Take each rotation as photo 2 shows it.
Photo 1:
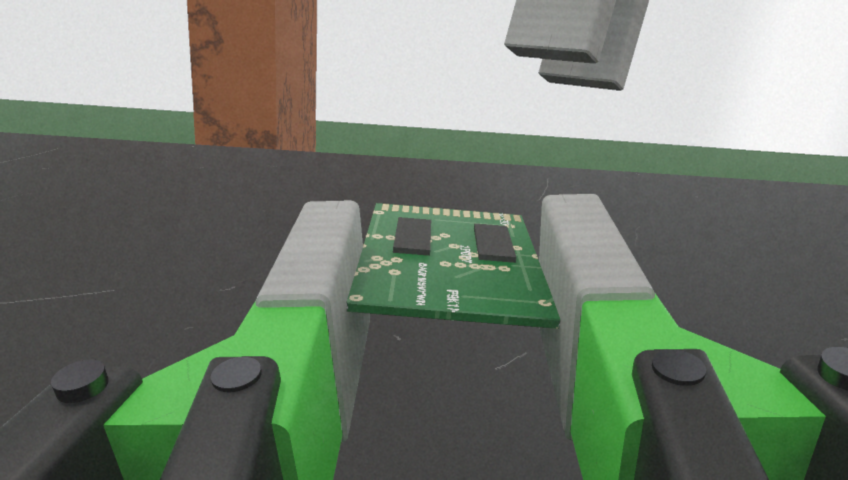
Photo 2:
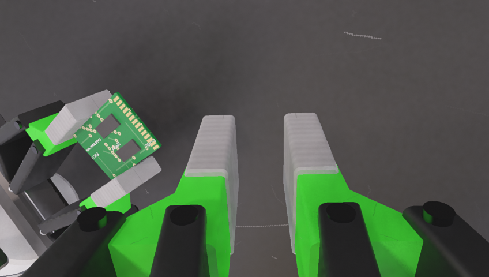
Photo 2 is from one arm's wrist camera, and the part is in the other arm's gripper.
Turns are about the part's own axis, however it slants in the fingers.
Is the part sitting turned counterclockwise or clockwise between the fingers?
counterclockwise
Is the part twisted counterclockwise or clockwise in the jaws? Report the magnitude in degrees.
7° counterclockwise
